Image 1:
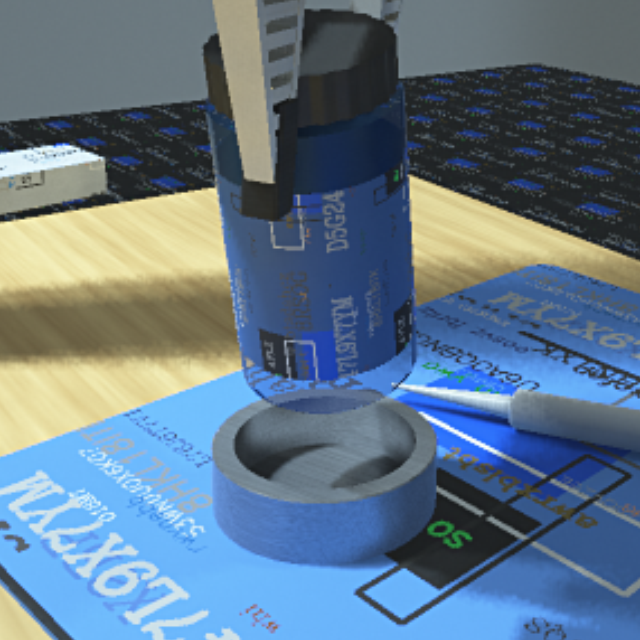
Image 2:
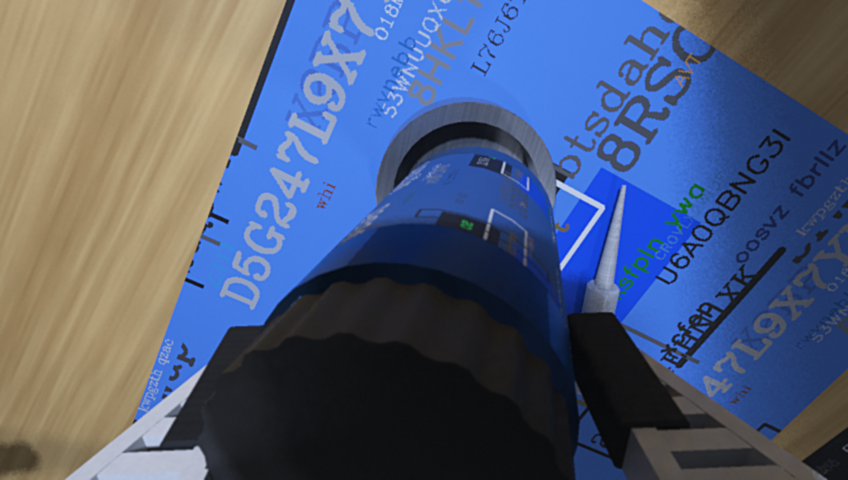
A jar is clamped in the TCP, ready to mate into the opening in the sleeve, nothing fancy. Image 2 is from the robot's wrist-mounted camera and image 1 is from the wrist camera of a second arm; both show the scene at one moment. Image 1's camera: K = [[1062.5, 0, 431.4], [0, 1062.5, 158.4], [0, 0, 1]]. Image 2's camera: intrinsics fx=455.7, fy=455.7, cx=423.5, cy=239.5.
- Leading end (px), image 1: x=330, y=361
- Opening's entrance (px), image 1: x=325, y=438
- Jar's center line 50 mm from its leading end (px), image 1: x=315, y=201
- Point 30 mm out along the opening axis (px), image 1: x=326, y=340
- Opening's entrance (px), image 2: x=466, y=196
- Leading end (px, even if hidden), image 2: x=471, y=224
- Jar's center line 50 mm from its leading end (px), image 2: x=441, y=309
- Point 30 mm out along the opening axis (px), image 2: x=475, y=226
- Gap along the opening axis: 2.43 cm
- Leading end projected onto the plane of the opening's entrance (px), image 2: x=464, y=200
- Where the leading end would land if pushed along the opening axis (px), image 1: x=330, y=440
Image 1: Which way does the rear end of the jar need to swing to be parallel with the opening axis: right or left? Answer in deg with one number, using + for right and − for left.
+5
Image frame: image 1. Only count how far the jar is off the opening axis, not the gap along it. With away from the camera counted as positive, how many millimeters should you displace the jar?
1.0 mm
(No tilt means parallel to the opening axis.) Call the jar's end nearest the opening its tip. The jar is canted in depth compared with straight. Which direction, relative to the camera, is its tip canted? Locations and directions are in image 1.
Away from the camera
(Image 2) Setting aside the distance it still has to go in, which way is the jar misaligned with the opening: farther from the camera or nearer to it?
Farther
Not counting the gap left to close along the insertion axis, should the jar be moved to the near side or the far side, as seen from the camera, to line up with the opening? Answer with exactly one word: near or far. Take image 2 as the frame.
near
